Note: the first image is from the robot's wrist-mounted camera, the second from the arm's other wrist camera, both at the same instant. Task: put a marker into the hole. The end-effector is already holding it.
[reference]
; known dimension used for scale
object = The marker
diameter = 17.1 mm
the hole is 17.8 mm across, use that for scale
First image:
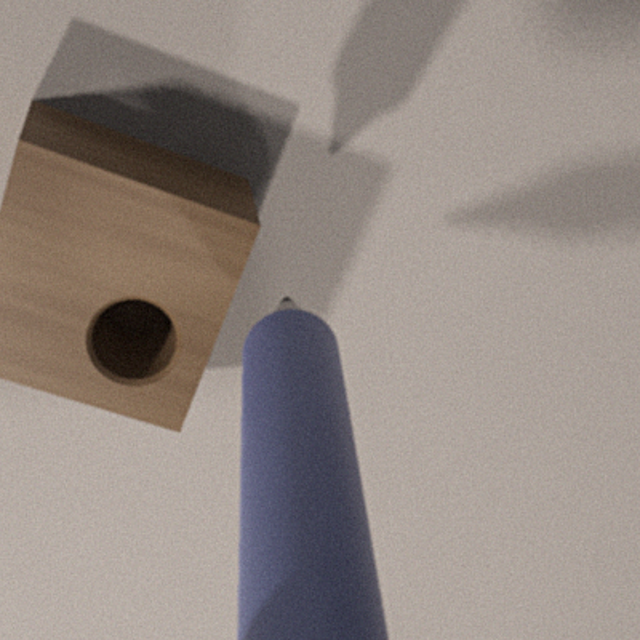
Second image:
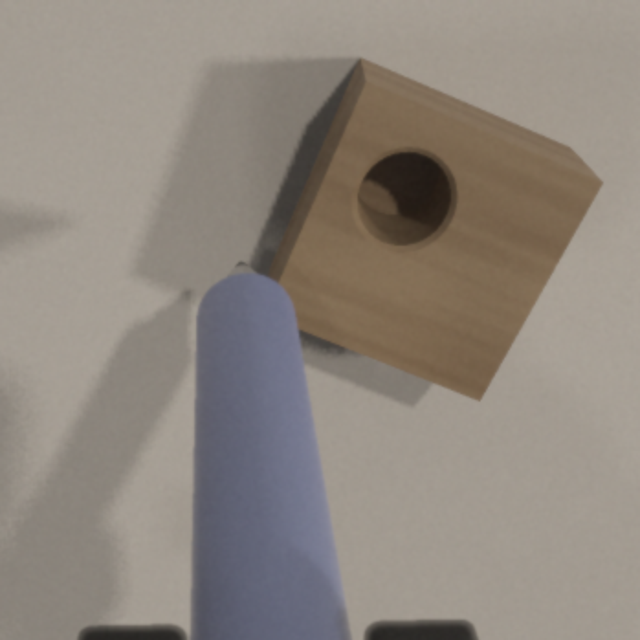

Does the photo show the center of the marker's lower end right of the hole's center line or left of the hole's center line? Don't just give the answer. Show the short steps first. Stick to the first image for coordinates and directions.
Leading end at (286, 300), hole at (134, 342)
Gap along the axis ≈ 7.6 mm
Pushed straight in, it lands at (282, 286)
Its miss has a component of 154.1 px right
Scale that way ≈ 4.89 px/mm
Offset = 154.1 / 4.89 = 31.5 mm
Final answer: right
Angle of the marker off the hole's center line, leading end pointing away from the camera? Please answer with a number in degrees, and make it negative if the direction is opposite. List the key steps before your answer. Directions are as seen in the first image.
If it were straight, the marker would be seen about 22° from end-on
It's seen about 19° from end-on
Its tail end leans 22 - 19 = 3° toward the camera, so its leading end points away from the camera
Final answer: 3
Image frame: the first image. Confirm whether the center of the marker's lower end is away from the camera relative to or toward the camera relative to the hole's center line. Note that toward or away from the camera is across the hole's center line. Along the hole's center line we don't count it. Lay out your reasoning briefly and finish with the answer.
The first image: leading end at (286, 300), hole at (134, 342)
The second image: leading end at (241, 265), hole at (404, 201)
Let g be the gap along the axis, d the offset away from the first image's camera, and s the offset to the right in the first image
s ≈ 31.5 mm
In the first image it looks -8.9 mm out along the axis: 0.4 g + 0.9 d - 0.15 s = -8.9
In the second image it looks 1.6 mm out along the axis: 0.25 g - 0.94 d - 0.24 s = 1.6
Solving: g = 7.2 mm, d = -7.8 mm
Final answer: toward
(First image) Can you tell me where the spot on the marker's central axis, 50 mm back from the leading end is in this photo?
(294, 406)
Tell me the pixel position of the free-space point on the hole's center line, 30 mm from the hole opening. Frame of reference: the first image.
(133, 408)
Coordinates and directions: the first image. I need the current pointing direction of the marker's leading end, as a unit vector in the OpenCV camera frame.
[0.02, -0.54, 0.84]
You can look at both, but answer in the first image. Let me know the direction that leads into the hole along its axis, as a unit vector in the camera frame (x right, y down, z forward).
[-0.06, -0.57, 0.82]
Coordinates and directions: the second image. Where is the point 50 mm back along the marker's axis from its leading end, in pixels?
(249, 372)
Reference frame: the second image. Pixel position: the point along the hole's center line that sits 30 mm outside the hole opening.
(416, 244)
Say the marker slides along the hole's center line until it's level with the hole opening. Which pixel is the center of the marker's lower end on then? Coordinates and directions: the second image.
(243, 254)
